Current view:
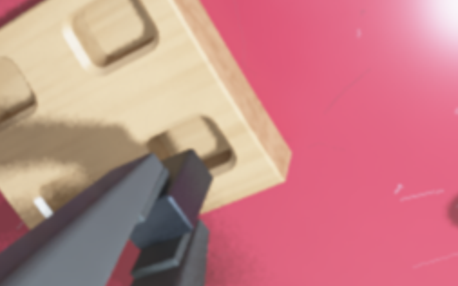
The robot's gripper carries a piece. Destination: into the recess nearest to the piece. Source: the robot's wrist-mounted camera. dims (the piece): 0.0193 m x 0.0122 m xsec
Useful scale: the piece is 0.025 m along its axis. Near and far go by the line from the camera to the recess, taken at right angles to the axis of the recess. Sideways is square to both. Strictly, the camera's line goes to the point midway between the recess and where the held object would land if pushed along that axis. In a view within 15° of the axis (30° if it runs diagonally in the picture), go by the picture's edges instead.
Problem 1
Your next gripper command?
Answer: It's lined up and straight, so slide it straight in.
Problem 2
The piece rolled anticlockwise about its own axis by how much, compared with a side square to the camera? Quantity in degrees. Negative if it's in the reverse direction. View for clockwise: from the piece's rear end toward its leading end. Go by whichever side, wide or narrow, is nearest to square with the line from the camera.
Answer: -33
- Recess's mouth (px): (186, 153)
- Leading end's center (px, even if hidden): (177, 174)
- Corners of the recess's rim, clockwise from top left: (139, 144), (204, 115), (235, 162), (170, 188)
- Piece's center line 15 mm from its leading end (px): (162, 203)
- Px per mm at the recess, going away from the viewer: 2.7
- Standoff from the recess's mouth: 9.7 mm
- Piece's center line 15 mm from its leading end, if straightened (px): (163, 203)
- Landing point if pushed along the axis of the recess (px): (186, 157)
